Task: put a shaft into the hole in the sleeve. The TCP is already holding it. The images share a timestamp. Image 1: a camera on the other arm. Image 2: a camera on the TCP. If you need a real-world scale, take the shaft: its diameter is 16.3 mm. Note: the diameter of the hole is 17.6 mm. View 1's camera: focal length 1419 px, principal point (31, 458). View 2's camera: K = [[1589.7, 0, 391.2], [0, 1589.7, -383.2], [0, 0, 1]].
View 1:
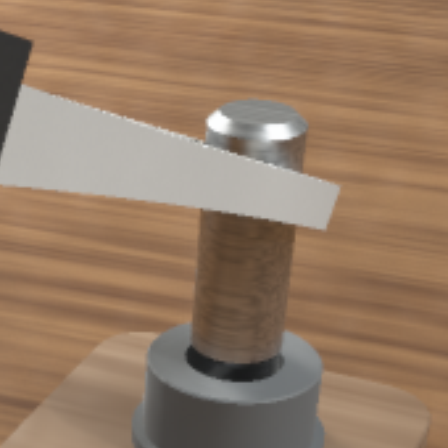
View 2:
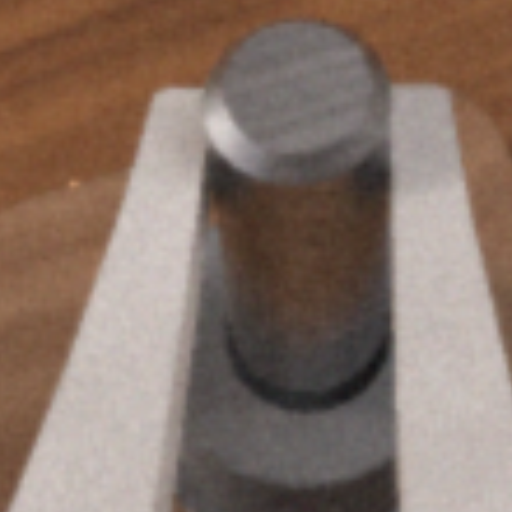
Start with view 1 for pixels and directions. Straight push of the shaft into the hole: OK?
Yes. It's lined up and straight, so slide it straight in.
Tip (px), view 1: (235, 350)
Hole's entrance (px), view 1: (234, 357)
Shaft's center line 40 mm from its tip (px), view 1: (256, 133)
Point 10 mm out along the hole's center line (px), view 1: (239, 307)
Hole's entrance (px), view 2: (309, 325)
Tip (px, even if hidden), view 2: (309, 318)
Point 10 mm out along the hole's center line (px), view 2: (307, 280)
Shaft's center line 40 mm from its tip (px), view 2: (298, 108)
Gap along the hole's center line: 1.5 mm
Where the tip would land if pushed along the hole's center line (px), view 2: (309, 324)
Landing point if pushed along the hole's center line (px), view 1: (234, 357)
